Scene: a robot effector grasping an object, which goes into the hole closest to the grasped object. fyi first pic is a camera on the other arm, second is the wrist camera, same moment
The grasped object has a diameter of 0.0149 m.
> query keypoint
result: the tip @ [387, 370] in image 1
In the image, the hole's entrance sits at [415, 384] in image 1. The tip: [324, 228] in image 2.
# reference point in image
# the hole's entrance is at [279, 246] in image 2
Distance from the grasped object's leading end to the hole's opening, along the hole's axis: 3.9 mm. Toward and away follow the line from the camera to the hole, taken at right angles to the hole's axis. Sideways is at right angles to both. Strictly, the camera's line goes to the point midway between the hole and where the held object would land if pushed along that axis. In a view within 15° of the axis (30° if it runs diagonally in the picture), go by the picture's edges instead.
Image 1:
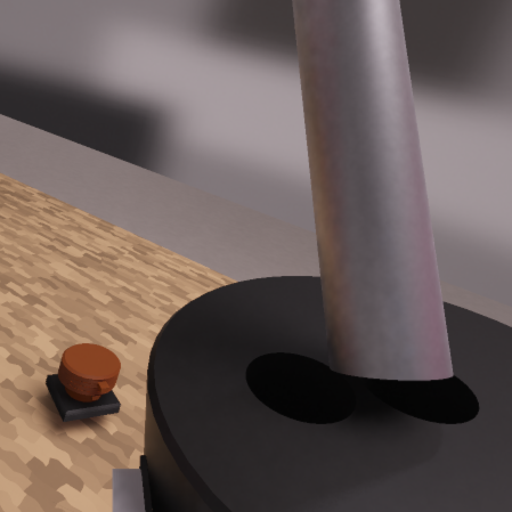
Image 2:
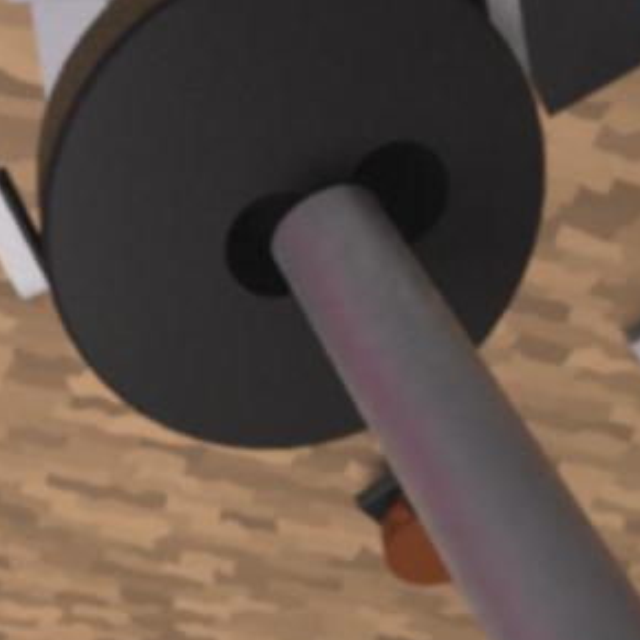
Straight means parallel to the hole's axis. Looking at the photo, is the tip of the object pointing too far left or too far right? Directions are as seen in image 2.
It's pointing too far left.
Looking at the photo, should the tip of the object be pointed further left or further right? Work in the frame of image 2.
It should be pointed further right.
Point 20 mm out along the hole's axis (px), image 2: [325, 305]
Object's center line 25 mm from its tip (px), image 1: [366, 197]
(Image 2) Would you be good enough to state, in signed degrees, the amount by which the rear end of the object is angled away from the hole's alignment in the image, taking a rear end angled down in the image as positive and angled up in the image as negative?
+27°
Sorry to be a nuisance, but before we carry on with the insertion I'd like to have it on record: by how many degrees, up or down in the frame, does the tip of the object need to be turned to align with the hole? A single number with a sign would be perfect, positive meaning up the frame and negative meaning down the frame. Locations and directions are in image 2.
-27°
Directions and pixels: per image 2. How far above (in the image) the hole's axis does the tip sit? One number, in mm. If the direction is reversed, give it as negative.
3.5
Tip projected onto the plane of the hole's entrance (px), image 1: [382, 392]
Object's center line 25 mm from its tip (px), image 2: [417, 381]
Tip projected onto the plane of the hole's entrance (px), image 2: [315, 218]
